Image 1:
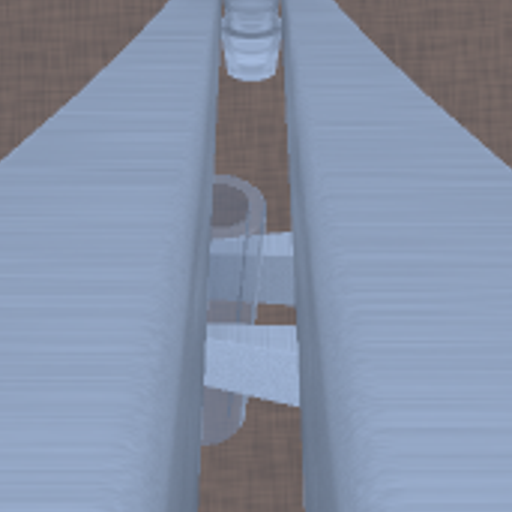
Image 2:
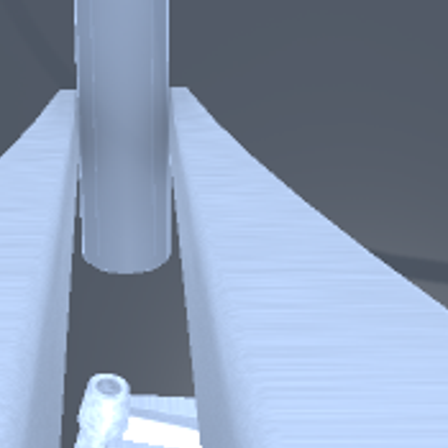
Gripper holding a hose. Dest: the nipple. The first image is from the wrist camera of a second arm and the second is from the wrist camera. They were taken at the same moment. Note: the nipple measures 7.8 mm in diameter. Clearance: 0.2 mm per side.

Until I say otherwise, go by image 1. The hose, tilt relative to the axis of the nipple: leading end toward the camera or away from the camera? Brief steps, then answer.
Leading end at (219, 205)
30 mm back along its center line: (207, 359)
If it were straight, that would be at (221, 381)
The difference has a component of 20.6 px away from the camera
At about 4.99 px/mm, that's 20.6 / 4.99 = 4.1 mm
Its back end leans asin(4.1 / 30) = 8° that way, so its leading end points toward the camera
Answer: toward
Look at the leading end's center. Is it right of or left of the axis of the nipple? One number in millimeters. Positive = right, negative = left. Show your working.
Leading end at (219, 205), nipple at (251, 68)
Gap along the axis ≈ 20.3 mm
Pushed straight on, it lands at (217, 69)
Its miss has a component of 34.2 px left
Scale that way ≈ 8.04 px/mm
Offset = 34.2 / 8.04 = 4.3 mm
Answer: -4.3
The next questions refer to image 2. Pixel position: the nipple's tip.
(108, 386)
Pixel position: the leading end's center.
(126, 253)
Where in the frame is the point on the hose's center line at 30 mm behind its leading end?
(122, 54)
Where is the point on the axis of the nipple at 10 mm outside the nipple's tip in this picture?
(116, 330)
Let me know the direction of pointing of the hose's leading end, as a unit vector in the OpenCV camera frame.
[0.03, 0.95, 0.31]
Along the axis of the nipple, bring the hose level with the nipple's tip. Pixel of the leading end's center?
(110, 368)
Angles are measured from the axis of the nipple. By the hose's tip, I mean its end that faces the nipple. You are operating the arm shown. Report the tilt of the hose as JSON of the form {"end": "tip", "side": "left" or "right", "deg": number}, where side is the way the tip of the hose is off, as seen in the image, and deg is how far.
{"end": "tip", "side": "right", "deg": 8}
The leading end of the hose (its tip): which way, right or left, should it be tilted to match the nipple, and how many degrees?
Left, 8°
